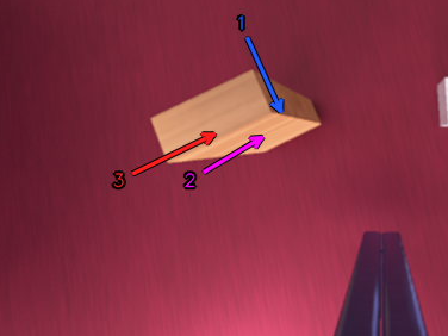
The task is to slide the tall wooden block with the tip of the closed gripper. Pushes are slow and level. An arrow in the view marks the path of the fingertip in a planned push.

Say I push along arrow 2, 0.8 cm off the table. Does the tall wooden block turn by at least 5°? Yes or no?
No
